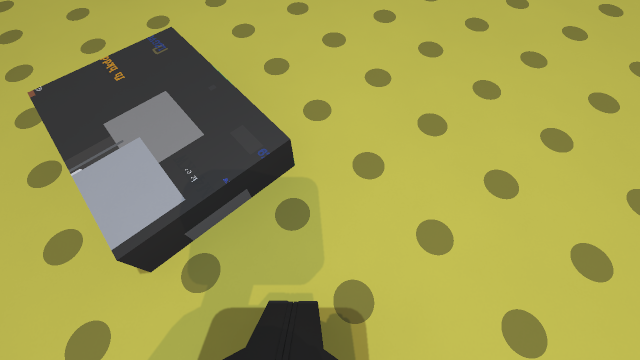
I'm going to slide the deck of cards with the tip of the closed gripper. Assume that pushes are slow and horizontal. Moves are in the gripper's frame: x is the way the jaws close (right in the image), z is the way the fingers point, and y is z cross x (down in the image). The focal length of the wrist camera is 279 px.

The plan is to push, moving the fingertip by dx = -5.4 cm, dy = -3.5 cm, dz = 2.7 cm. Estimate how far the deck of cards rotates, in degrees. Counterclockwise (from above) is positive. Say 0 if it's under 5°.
-12

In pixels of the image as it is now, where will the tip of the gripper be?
(167, 197)

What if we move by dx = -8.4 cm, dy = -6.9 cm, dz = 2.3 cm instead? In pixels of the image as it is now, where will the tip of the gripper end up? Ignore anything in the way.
(74, 112)

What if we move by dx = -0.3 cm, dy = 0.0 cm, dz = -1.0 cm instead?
(279, 345)
